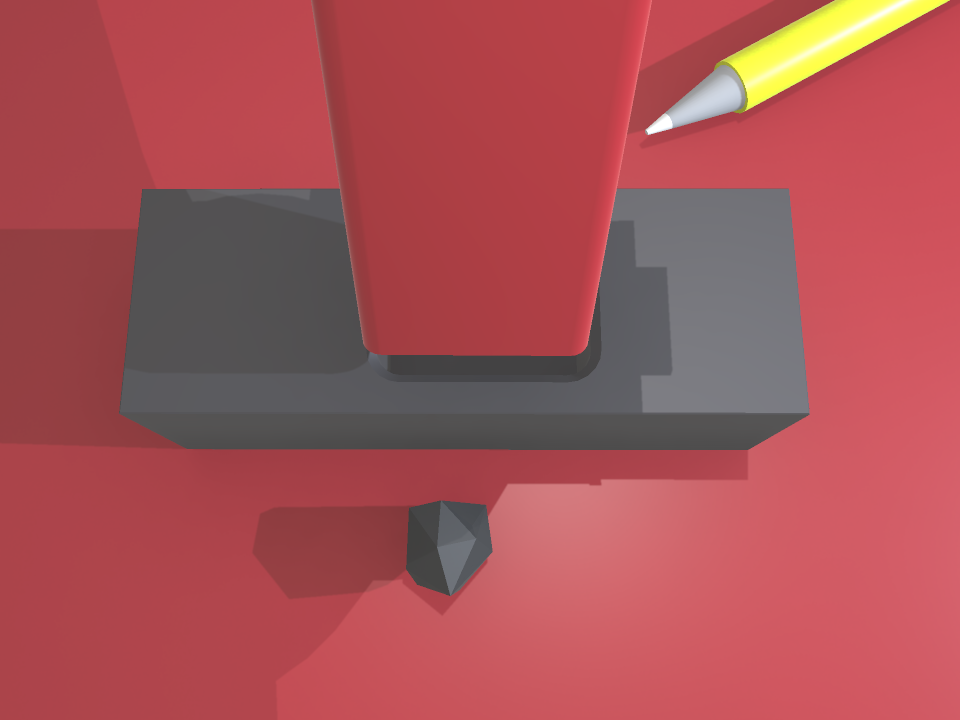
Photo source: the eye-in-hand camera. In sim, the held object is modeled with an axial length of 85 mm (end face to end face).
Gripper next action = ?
Tilt the held object's upper end 20° towards the camera, pivoting on its lower end. Move the held object 2 mm right and 5 mm away from the camera. Then push it straight in.
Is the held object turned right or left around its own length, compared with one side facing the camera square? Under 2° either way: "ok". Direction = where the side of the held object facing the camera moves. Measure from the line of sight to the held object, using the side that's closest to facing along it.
ok
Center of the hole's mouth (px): (483, 297)
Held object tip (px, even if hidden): (475, 294)
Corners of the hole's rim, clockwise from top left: (379, 225), (588, 225), (592, 372), (374, 372)
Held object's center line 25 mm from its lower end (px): (476, 202)
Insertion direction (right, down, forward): [0.01, 0.25, 0.97]
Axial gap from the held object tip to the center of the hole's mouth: 17 mm
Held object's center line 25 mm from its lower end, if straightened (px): (474, 246)
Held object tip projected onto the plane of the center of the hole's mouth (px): (476, 320)
